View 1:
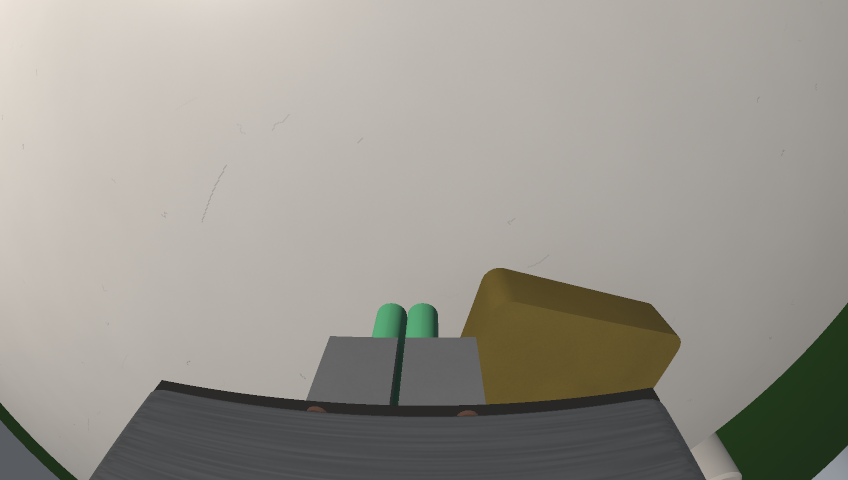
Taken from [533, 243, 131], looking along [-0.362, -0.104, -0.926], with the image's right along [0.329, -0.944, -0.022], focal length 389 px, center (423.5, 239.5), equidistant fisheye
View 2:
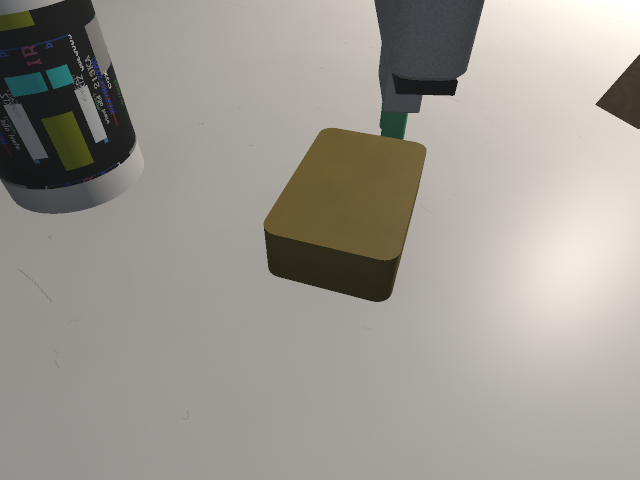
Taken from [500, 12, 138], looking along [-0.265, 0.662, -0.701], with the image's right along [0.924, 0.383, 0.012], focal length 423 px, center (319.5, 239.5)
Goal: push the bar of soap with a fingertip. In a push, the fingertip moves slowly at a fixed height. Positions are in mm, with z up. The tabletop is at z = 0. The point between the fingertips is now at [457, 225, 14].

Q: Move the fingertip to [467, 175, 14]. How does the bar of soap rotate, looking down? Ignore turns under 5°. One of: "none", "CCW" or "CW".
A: CW

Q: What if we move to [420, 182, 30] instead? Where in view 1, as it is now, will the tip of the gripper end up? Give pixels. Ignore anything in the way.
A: [479, 437]

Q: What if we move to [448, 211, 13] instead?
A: [435, 345]
